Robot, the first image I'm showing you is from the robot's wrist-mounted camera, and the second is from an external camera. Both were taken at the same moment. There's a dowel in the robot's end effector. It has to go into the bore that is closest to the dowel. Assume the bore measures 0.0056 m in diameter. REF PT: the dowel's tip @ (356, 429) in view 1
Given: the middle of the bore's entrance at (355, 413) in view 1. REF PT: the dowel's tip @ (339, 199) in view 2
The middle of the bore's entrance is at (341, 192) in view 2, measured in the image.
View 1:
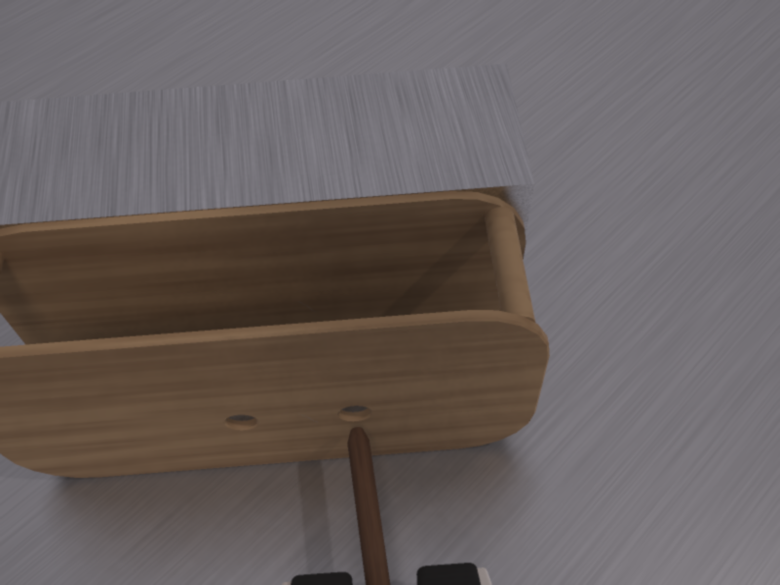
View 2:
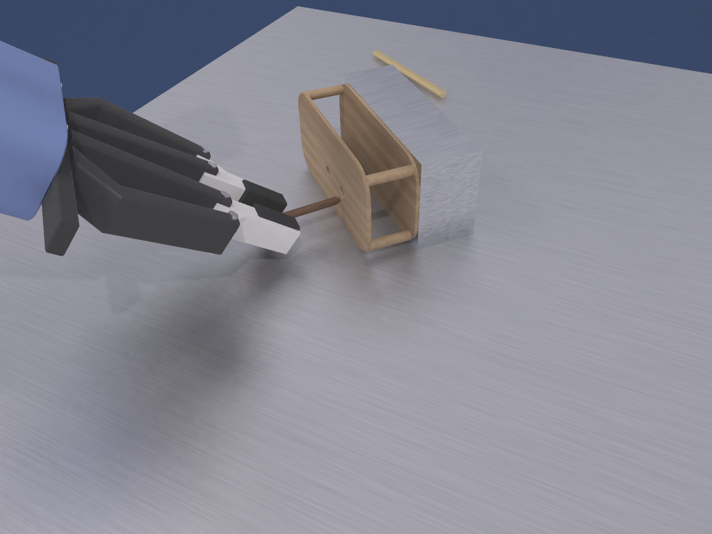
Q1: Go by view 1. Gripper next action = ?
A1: Swing the dowel's back end 4.6 deg to the left, pivoting on its tip. Shift the dowel 3.9 mm nearer to the camera. Then push it straight in.

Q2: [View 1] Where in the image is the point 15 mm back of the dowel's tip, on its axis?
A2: (367, 509)

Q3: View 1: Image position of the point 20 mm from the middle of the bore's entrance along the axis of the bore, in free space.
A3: (360, 523)

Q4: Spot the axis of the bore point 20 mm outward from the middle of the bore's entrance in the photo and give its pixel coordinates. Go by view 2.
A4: (303, 201)

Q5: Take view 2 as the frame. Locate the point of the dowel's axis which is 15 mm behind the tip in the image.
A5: (312, 208)

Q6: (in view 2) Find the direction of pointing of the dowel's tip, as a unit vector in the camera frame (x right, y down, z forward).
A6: [0.89, -0.31, 0.32]

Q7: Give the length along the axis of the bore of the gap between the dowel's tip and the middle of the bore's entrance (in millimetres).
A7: 1.3 mm

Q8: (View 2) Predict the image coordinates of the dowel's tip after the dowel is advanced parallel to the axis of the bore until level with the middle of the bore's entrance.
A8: (342, 198)

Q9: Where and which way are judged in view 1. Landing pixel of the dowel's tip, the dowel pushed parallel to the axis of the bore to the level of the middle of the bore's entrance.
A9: (356, 423)

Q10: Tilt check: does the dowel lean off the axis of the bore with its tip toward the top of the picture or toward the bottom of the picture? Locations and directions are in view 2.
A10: up

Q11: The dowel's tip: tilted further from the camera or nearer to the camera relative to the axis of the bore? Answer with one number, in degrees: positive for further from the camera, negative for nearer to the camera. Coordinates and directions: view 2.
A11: +3.5

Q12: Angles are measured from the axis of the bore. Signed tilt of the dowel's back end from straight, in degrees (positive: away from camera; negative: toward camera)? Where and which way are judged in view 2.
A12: -3.5°
